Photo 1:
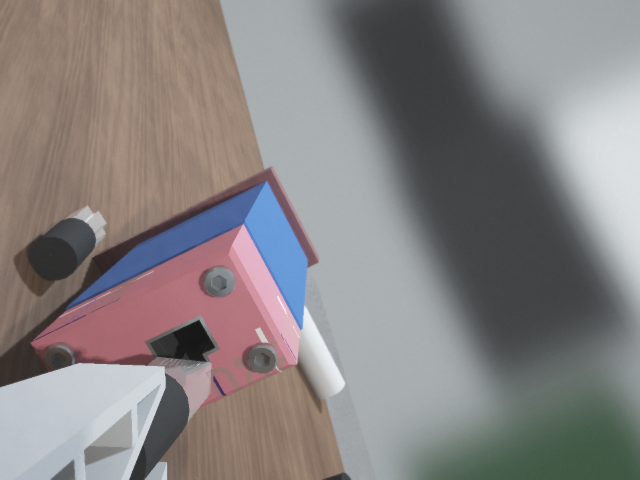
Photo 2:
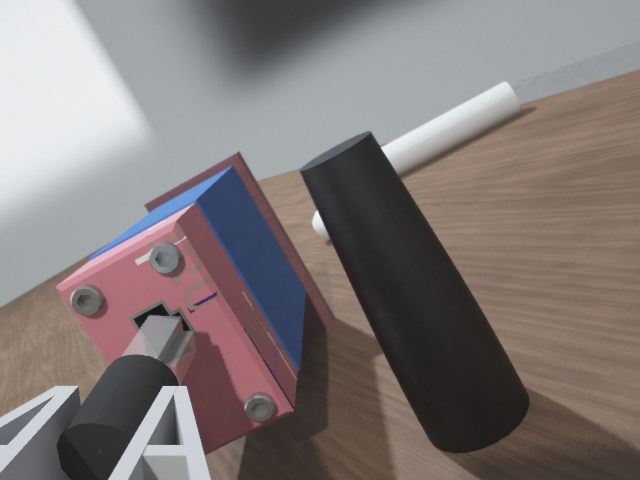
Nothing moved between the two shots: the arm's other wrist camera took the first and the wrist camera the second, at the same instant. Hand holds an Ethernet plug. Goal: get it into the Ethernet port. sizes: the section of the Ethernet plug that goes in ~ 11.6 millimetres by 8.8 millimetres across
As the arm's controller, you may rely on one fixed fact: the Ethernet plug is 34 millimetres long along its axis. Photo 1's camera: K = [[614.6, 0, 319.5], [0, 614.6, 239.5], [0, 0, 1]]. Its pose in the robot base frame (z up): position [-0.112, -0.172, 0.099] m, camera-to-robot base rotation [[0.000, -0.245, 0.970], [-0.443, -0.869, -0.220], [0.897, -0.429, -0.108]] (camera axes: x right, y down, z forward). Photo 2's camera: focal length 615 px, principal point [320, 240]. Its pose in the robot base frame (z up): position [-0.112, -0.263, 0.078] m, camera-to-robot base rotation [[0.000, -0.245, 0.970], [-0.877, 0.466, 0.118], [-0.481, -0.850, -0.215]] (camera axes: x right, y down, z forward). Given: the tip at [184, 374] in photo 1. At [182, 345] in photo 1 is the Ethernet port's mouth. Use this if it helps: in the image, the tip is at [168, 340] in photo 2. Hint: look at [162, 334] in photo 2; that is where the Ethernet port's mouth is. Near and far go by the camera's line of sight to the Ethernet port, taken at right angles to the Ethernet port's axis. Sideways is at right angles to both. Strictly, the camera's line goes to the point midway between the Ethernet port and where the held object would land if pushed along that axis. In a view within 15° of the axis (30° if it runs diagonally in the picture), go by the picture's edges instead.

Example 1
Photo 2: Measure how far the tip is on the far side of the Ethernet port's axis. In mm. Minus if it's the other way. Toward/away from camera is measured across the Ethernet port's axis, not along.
-3
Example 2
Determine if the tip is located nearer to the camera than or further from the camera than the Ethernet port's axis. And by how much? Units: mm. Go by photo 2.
3 mm nearer
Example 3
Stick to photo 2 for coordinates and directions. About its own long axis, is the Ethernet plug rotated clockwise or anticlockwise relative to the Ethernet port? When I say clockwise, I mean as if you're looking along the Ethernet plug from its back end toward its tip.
Clockwise
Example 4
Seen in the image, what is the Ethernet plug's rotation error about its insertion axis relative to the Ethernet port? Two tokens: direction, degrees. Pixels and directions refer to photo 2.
clockwise 29
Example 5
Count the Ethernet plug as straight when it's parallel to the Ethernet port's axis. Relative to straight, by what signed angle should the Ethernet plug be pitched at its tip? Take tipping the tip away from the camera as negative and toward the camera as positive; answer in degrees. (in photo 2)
-10°
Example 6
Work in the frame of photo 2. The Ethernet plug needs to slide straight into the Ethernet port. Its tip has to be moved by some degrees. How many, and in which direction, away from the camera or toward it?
10 degrees, away from the camera.
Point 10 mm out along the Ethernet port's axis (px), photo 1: [171, 365]
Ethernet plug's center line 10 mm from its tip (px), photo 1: [165, 393]
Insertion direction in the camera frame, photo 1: [0.00, -0.24, 0.97]
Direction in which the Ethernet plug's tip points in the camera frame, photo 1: [0.14, -0.16, 0.98]
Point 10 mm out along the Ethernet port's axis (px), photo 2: [150, 354]
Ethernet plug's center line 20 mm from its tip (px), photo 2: [133, 401]
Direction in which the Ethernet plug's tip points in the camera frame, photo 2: [0.08, -0.38, 0.92]
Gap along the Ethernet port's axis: 7 mm
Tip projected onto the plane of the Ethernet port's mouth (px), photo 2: [176, 326]
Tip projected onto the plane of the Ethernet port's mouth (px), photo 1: [191, 358]
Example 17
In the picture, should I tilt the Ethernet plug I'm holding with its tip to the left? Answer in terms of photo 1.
Yes
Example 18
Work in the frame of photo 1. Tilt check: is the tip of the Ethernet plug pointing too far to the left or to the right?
right
